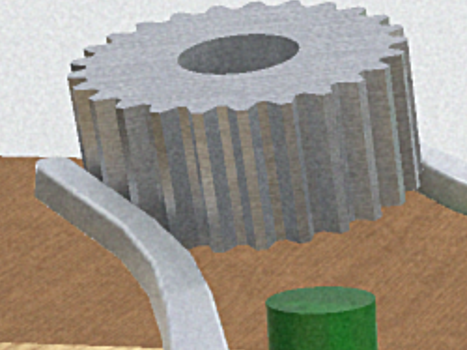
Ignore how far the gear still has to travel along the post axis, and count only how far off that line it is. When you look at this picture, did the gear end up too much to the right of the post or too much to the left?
left
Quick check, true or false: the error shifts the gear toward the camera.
False
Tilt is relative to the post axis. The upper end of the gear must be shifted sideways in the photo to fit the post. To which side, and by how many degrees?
Right, 4°
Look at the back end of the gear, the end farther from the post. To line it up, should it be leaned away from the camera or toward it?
Away
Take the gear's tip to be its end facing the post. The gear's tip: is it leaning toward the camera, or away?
away
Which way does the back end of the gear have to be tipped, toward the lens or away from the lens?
Away from the lens
